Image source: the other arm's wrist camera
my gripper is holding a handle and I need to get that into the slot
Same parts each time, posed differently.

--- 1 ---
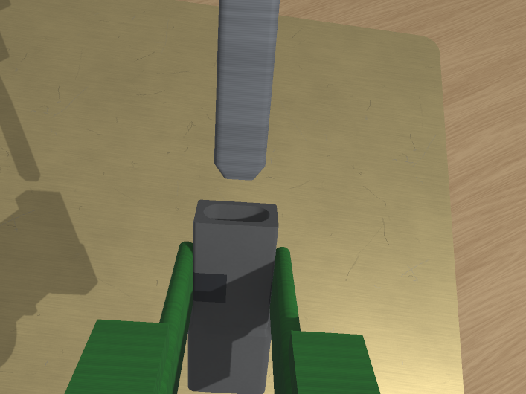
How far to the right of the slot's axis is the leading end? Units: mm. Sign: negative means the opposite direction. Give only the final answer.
0.0
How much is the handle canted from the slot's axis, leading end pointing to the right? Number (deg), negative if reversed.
0.0
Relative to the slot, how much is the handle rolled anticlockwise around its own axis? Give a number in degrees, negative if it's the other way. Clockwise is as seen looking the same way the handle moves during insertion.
0.0
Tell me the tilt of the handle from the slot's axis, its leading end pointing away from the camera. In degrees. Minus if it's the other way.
0.0
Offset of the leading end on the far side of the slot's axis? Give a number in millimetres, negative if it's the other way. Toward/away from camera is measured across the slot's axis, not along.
0.0
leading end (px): (238, 177)
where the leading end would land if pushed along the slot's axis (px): (236, 212)
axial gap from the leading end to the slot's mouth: 10.8 mm

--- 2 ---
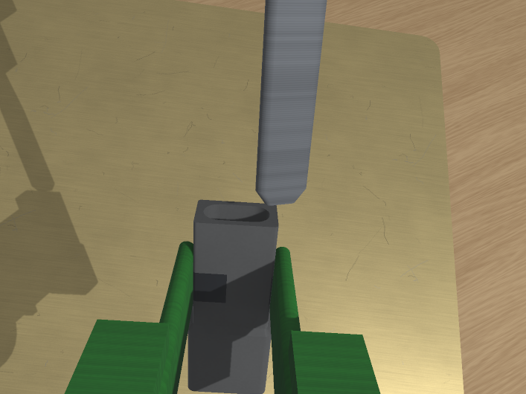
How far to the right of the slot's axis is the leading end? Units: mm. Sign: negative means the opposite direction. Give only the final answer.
11.4
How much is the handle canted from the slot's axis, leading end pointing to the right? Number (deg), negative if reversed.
1.3
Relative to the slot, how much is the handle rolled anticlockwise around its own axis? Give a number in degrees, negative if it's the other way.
16.3
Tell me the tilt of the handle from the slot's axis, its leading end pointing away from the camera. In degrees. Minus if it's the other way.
0.1
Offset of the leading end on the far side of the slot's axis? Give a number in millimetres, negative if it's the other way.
-5.3
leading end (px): (279, 202)
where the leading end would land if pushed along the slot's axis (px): (277, 225)
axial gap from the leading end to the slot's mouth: 7.1 mm

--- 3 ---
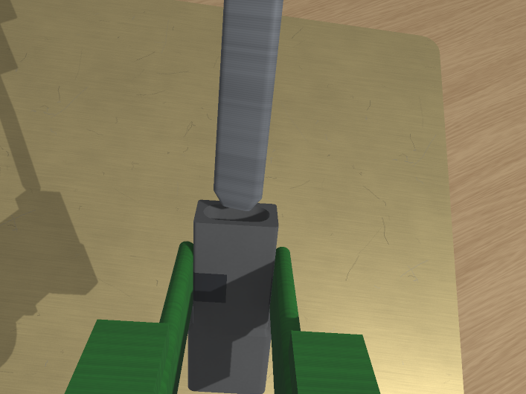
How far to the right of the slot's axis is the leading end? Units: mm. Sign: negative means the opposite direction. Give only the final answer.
-0.2
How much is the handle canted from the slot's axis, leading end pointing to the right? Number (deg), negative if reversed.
-1.2
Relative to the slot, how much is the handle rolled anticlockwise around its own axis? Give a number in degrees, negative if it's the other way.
-17.9
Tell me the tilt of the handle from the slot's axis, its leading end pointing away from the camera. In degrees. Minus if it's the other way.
-2.0
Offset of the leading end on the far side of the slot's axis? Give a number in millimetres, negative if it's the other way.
-2.5
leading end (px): (236, 206)
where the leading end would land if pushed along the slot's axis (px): (235, 217)
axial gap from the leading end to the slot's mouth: 3.2 mm

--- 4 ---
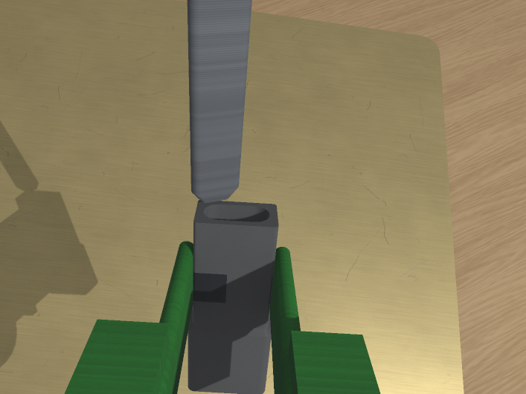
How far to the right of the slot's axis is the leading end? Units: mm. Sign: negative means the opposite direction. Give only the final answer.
-6.4
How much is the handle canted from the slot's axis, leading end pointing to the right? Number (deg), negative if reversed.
-0.1
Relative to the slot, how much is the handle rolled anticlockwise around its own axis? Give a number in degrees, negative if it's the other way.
19.0
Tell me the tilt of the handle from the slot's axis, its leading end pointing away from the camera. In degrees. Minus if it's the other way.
14.6
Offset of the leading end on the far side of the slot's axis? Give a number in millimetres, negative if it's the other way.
4.1
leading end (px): (214, 198)
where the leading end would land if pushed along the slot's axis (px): (214, 205)
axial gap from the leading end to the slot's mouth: 2.2 mm

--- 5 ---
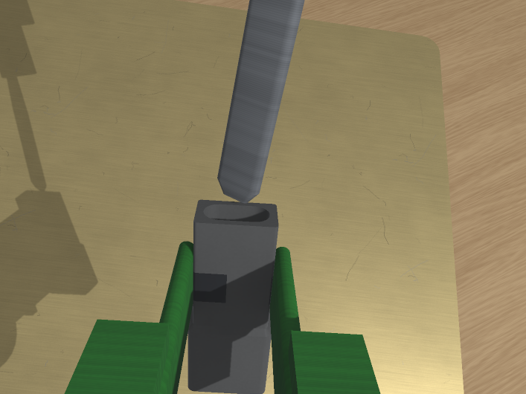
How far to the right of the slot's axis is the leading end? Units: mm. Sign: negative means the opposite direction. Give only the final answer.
-0.6
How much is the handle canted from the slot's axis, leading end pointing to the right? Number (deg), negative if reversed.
-7.5
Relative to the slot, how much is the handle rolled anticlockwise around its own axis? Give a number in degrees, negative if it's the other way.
-30.6
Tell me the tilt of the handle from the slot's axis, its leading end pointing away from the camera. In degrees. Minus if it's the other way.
0.6
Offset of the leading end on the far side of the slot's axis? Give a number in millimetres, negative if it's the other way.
5.1
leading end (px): (235, 197)
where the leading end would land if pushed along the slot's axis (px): (235, 204)
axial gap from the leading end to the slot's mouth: 2.3 mm
